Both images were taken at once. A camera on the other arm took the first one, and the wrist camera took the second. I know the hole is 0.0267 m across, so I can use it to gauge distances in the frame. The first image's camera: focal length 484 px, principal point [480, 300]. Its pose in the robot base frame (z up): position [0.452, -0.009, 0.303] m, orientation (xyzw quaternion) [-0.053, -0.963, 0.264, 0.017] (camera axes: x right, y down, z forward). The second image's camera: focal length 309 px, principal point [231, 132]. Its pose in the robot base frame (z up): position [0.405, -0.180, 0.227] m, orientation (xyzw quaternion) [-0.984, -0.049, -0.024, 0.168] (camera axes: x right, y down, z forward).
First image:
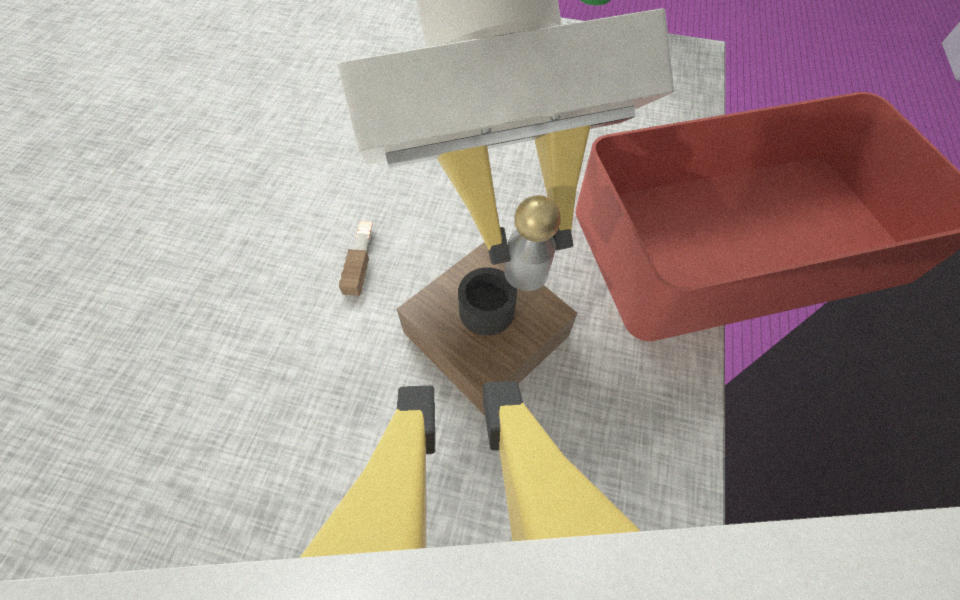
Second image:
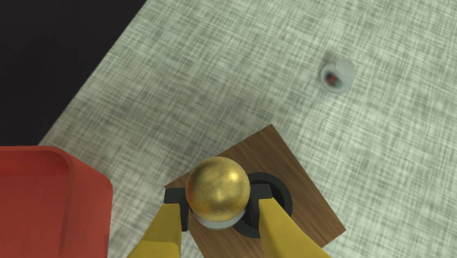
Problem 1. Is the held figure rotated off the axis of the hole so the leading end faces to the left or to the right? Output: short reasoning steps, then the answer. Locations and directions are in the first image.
Leading end at [526, 272]
50 mm back along its center line: [537, 215]
If it were straight, that would be at [535, 216]
The difference has a component of 2.9 px to the right
At about 2.03 px/mm, that's 2.9 / 2.03 = 1.4 mm
Its rear end leans asin(1.4 / 50) = 2° that way, so its leading end points to the left
Final answer: Left

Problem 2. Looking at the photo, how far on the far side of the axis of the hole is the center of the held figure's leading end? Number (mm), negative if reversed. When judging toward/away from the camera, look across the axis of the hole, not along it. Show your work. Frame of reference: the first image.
Leading end at [526, 272], hole at [487, 291]
Gap along the axis ≈ 11.6 mm
Pushed straight in, it lands at [524, 283]
Its miss has a component of 11.7 px further from the camera
Scale that way ≈ 1.41 px/mm
Offset = 11.7 / 1.41 = 8.3 mm
Final answer: 8.3

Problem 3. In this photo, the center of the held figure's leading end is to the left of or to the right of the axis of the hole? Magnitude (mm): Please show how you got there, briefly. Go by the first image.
Leading end at [526, 272], hole at [487, 291]
Gap along the axis ≈ 11.6 mm
Pushed straight in, it lands at [524, 283]
Its miss has a component of 36.2 px to the right
Scale that way ≈ 1.67 px/mm
Offset = 36.2 / 1.67 = 21.7 mm
Final answer: 21.7 mm right
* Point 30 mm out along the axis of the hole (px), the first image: [488, 262]
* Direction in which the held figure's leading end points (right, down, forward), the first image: [-0.03, 0.51, 0.86]
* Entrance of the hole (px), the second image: [260, 203]
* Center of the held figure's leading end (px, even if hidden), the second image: [218, 203]
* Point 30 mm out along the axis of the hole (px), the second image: [270, 196]
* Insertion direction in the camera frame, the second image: [-0.06, 0.33, 0.94]
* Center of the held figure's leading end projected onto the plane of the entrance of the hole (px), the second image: [218, 206]
